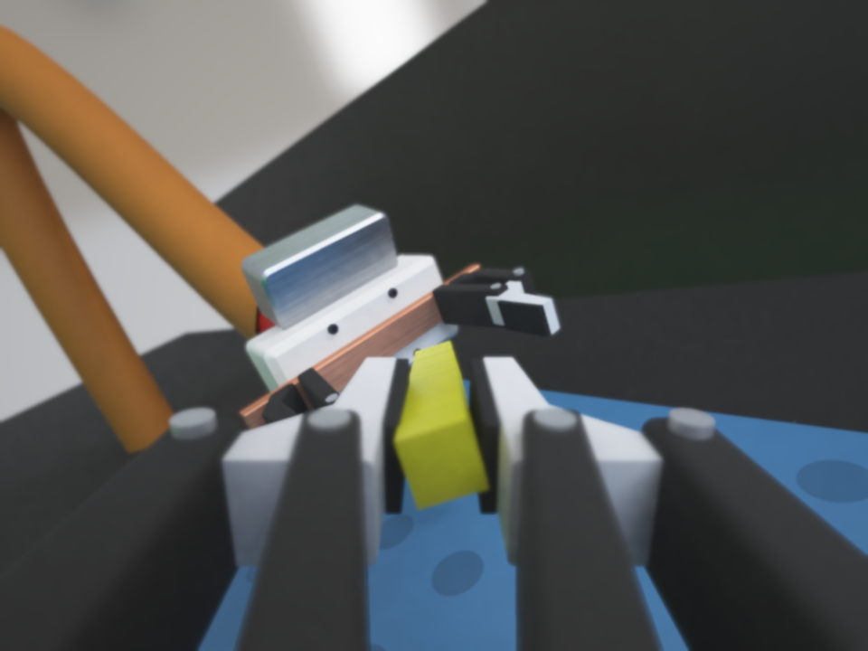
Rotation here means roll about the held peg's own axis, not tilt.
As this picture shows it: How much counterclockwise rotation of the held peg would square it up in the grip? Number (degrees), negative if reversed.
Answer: -18
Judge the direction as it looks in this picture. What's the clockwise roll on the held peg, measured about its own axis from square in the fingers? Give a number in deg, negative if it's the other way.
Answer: -18
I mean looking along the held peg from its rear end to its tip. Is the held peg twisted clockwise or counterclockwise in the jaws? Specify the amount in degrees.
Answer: 18 deg counterclockwise
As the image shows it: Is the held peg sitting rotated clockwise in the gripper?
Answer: No
